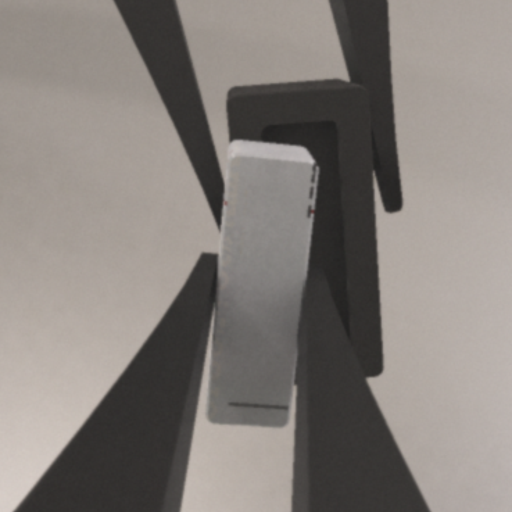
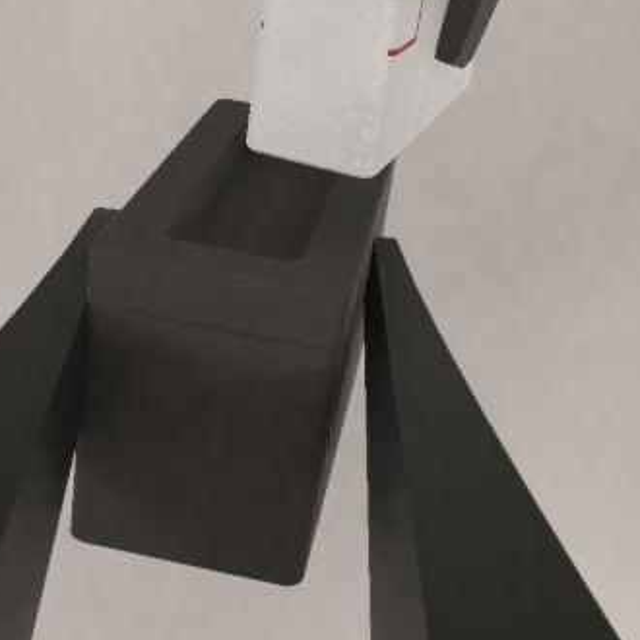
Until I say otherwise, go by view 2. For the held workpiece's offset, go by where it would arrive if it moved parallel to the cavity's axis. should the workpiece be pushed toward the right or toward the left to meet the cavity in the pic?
toward the left
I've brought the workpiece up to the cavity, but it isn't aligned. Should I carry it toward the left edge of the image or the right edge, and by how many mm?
The left edge, 12 mm
